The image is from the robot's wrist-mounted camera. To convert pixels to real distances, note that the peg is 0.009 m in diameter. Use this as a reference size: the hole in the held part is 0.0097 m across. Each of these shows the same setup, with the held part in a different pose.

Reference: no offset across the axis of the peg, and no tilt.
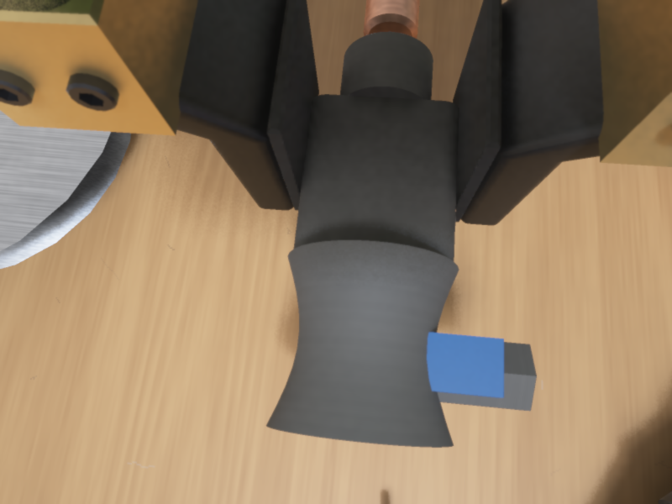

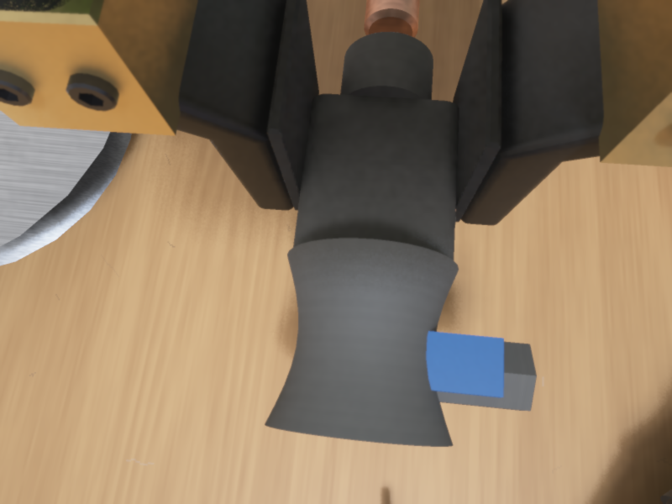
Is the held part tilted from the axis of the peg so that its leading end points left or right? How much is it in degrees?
0 degrees

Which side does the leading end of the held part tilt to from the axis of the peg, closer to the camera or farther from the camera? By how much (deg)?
0 degrees

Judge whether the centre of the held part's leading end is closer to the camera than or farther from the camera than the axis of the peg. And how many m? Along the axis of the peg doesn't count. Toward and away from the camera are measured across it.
0.000 m

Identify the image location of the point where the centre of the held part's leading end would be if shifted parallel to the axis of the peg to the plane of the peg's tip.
[390, 33]

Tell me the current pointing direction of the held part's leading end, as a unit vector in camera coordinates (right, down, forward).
[0.10, -0.95, 0.28]

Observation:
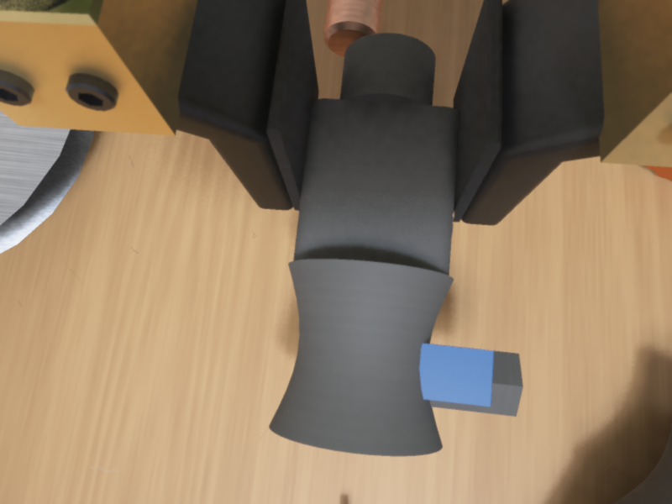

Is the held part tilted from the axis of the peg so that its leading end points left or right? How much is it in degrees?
0 degrees

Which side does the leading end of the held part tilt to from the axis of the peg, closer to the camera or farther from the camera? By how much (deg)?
4 degrees closer

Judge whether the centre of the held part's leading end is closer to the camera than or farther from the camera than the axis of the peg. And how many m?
0.000 m

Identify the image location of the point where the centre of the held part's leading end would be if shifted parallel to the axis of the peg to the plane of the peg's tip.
[390, 47]

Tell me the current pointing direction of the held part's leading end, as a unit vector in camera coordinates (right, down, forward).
[0.10, -0.98, 0.16]

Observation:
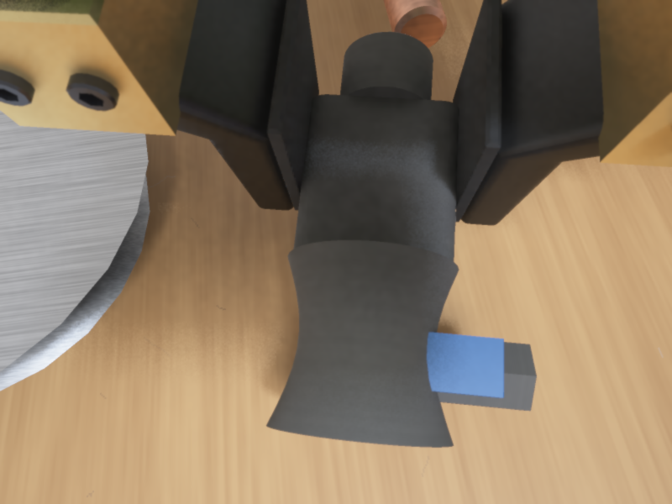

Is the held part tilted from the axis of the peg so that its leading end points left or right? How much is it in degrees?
17 degrees right

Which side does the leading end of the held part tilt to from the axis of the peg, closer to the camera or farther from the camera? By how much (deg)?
6 degrees closer

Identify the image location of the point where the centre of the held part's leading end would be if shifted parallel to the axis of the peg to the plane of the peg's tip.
[382, 41]

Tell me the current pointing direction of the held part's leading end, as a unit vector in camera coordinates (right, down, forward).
[0.10, -0.96, 0.27]

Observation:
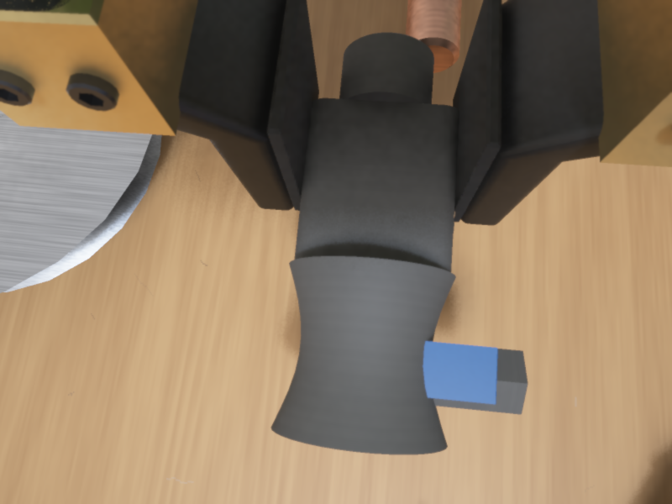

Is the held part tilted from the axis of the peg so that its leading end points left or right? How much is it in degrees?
0 degrees

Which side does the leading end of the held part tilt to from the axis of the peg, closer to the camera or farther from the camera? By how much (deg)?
4 degrees closer

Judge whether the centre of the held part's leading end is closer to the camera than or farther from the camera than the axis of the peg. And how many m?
0.003 m closer

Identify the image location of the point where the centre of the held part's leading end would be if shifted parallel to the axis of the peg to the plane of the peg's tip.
[389, 48]

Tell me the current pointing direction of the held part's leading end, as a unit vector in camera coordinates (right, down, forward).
[0.09, -0.98, 0.18]

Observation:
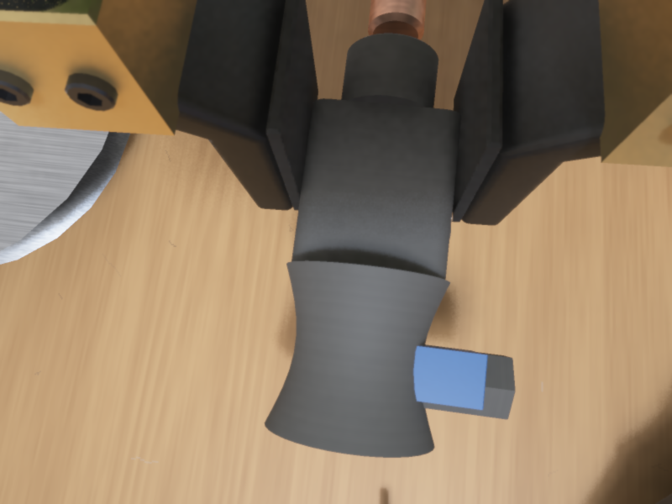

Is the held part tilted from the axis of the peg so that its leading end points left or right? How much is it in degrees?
1 degree right

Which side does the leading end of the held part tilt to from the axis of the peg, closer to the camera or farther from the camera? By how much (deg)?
5 degrees closer

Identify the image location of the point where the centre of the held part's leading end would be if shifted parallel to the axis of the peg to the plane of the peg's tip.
[394, 36]

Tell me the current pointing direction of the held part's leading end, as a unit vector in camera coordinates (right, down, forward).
[0.12, -0.98, 0.13]

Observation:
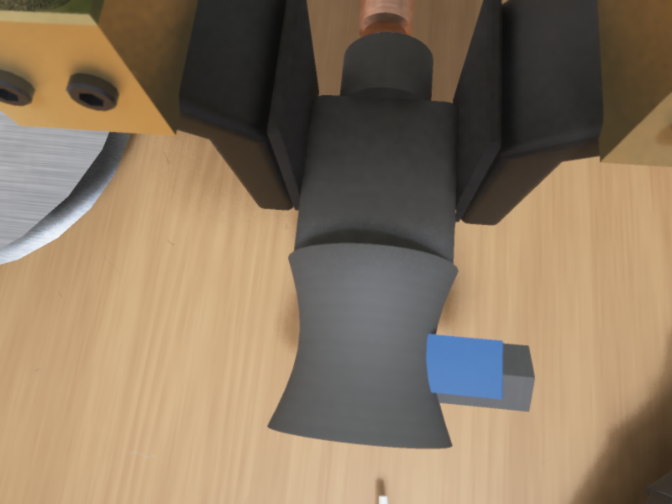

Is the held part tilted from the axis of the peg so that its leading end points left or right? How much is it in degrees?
0 degrees

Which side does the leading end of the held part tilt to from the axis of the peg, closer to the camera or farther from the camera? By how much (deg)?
0 degrees

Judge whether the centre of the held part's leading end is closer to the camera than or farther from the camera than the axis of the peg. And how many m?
0.001 m closer

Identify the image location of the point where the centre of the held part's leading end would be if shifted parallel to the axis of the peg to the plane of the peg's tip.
[390, 31]

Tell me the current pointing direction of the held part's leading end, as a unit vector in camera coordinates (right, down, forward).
[0.09, -0.96, 0.26]

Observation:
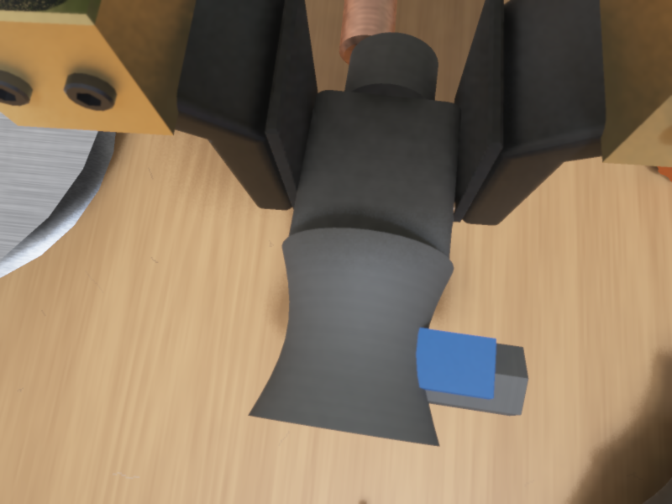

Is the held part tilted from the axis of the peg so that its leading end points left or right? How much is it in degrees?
3 degrees right

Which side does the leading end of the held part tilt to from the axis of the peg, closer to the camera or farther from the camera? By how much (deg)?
5 degrees farther

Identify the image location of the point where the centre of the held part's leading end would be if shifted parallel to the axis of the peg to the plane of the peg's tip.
[394, 59]

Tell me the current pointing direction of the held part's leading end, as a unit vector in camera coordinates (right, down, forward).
[0.15, -0.93, 0.32]
